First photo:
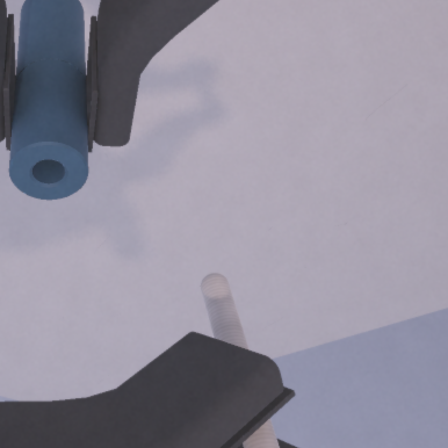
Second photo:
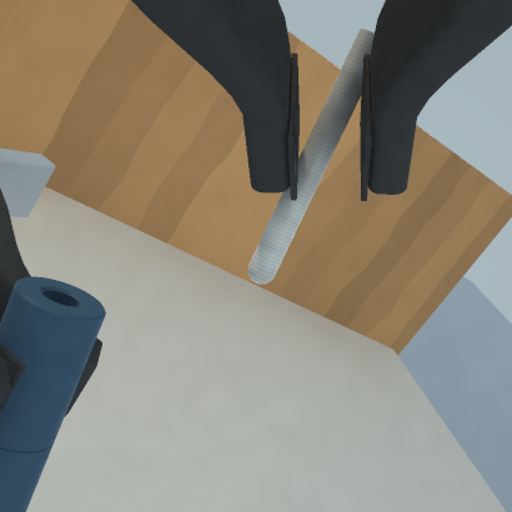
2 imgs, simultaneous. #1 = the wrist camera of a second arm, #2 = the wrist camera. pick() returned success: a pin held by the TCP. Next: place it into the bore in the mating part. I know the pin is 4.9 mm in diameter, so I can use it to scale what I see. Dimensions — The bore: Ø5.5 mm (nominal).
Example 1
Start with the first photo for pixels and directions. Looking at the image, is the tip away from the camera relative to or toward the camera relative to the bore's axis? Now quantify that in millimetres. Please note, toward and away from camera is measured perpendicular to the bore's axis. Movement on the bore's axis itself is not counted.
away, 19.8 mm
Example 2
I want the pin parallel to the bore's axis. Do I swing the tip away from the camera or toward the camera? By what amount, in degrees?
0°
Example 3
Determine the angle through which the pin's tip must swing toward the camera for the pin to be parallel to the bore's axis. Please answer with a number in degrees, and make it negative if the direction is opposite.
0
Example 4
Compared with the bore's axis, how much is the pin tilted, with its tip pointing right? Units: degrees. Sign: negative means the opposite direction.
-5
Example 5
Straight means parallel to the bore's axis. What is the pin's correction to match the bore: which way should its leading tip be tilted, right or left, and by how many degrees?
Right, 5 degrees
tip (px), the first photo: [211, 276]
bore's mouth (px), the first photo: [48, 173]
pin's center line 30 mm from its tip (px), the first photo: [257, 432]
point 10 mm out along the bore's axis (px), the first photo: [47, 217]
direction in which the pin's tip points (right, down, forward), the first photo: [-0.08, -0.75, 0.65]
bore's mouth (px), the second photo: [62, 296]
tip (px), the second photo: [255, 282]
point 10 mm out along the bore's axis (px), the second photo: [86, 234]
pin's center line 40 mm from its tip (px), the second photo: [357, 67]
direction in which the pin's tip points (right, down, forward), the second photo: [-0.44, 0.89, 0.14]
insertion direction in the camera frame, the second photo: [-0.42, 0.88, 0.23]
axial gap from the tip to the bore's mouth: 8.6 mm
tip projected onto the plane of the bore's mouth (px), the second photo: [236, 325]
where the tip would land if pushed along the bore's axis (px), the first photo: [205, 239]
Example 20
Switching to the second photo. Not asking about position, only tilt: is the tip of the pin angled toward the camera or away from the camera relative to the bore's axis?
toward
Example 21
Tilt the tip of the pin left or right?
Right
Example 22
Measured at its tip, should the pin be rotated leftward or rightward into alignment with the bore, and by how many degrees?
Rightward, 2°
